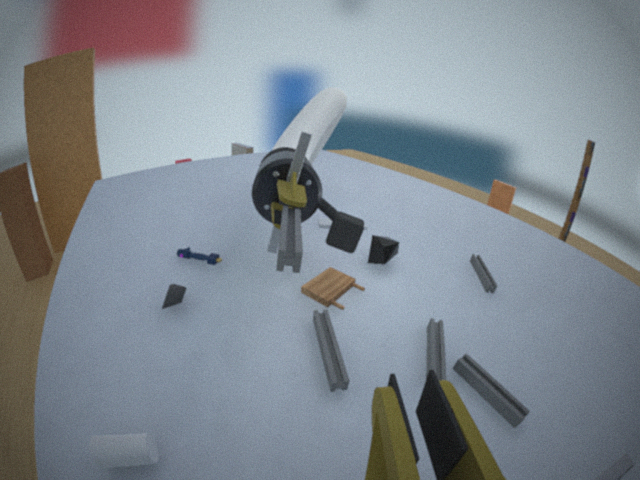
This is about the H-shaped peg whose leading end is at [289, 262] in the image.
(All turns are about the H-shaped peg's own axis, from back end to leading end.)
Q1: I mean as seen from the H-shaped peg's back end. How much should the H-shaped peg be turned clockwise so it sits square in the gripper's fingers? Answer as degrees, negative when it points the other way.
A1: -9
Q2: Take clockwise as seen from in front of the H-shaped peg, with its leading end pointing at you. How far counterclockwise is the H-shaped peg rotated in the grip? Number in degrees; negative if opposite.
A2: +9
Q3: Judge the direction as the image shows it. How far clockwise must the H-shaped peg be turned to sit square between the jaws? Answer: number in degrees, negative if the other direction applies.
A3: +9
